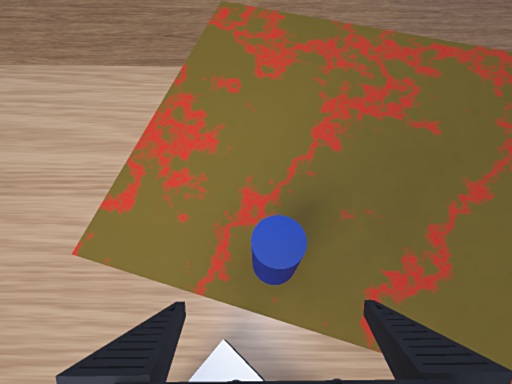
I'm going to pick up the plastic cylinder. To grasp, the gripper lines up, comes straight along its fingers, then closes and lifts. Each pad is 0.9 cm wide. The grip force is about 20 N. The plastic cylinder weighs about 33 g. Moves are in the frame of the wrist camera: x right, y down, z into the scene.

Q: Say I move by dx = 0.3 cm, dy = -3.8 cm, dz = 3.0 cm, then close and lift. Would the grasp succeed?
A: Yes.

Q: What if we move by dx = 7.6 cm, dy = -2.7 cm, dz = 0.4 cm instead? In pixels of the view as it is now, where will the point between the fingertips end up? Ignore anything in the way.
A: (413, 256)

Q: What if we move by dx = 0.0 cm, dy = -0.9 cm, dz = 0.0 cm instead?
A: (274, 292)

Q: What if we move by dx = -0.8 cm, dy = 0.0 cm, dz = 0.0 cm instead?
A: (260, 308)

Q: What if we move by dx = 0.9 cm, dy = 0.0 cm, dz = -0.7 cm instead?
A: (293, 313)

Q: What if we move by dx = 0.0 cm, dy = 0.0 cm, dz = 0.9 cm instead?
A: (273, 302)

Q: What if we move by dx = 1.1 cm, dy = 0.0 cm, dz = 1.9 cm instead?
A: (291, 295)
